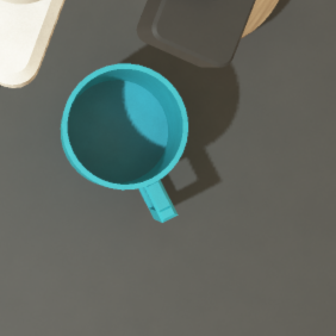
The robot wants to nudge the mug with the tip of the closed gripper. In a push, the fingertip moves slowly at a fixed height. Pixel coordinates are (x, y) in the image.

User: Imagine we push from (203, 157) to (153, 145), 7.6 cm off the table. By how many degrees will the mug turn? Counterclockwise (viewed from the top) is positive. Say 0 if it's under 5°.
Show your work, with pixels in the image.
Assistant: In the image, it goes mostly left.
The center of mass is at (123, 136). Projected to the push's height, it's at (127, 135).
The push's line passes through the center of mass.
Pushing left, through the center of mass, slides it with almost no turn.
Answer: 0
